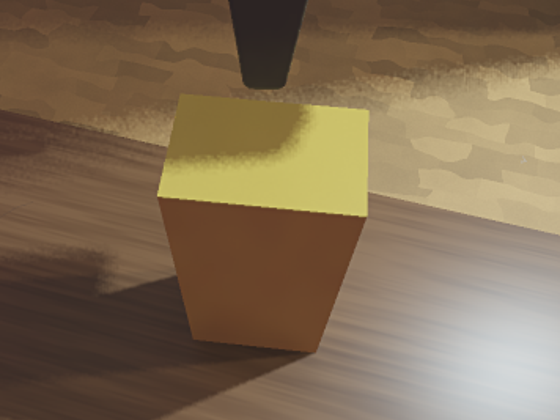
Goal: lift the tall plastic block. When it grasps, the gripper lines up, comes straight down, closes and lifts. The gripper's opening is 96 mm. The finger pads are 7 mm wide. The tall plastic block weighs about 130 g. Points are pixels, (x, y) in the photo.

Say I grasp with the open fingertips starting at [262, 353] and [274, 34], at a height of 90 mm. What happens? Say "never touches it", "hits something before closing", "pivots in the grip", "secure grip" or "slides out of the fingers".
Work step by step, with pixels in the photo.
Way in: clear.
The fingers overlap it by 7 mm from their tips.
Width at the pads: 31 mm
Once gripped, the pads press on it head-on.
Weight: about 130 g
Center of mass: [261, 249], 3 mm horizontally from the middle of where it's gripped
The pads can hold that.
Answer: secure grip
